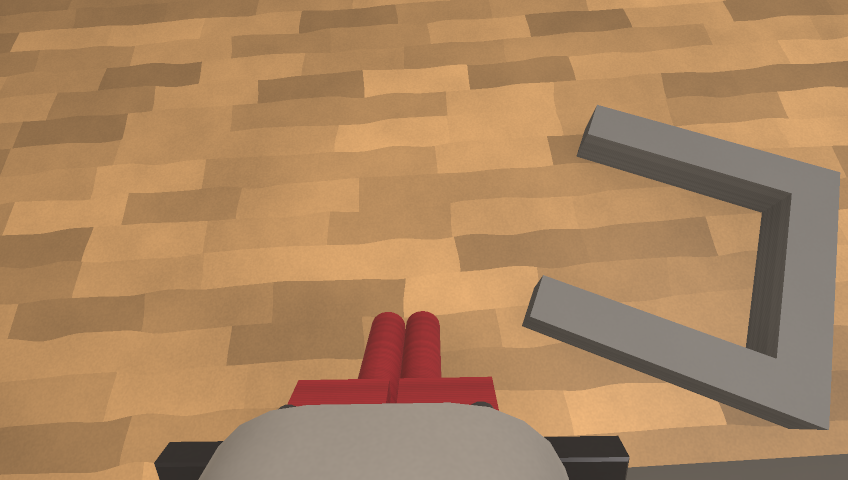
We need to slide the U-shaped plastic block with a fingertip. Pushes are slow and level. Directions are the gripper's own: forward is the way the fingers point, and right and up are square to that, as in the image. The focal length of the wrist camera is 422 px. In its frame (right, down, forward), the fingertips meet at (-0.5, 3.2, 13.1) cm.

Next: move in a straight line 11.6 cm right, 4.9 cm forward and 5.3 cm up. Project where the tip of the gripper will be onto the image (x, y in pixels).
(718, 139)

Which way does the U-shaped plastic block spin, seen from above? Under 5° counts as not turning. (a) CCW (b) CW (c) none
b
